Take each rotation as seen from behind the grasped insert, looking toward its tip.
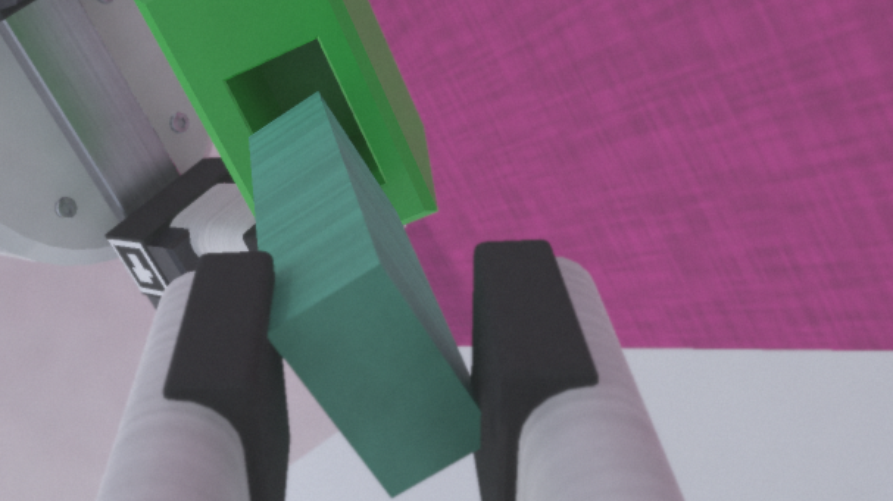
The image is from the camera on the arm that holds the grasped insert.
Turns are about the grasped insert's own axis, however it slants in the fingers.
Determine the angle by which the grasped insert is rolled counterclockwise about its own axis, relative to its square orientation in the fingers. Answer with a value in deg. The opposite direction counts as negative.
29
